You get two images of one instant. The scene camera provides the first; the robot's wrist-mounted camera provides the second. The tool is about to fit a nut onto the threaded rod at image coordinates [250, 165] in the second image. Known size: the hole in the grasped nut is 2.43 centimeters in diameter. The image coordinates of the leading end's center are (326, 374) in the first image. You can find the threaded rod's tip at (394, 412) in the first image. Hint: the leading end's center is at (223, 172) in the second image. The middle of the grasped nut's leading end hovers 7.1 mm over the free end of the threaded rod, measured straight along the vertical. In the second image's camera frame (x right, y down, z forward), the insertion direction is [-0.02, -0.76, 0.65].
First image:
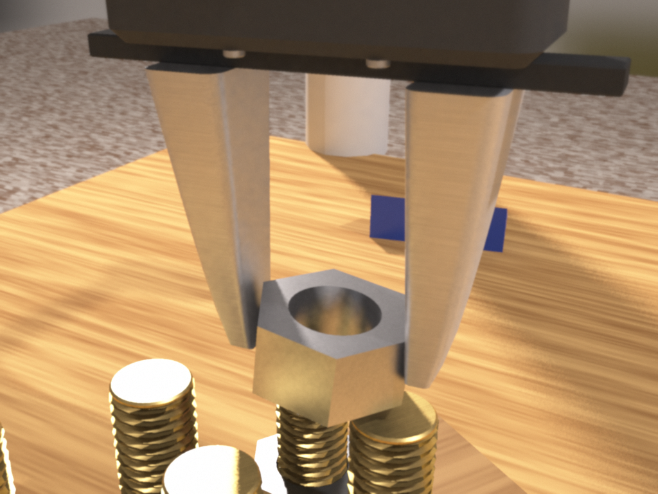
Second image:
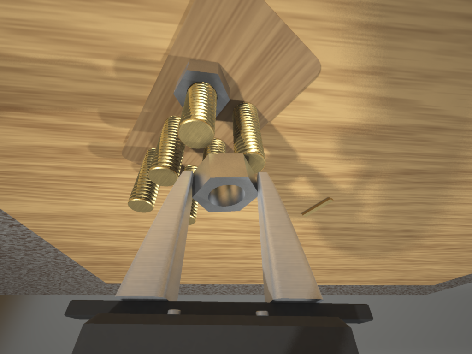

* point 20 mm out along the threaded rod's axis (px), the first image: (397, 347)
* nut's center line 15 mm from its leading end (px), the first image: (332, 327)
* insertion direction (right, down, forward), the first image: [-0.01, 0.92, 0.40]
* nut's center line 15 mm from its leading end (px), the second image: (225, 189)
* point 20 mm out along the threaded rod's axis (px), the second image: (252, 186)
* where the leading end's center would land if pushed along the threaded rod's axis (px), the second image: (223, 165)
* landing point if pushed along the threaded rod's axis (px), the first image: (326, 396)

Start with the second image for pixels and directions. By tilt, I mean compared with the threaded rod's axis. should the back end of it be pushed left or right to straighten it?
left

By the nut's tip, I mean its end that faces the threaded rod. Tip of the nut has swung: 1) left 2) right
1

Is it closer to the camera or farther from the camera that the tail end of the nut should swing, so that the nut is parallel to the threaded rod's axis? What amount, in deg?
1° closer
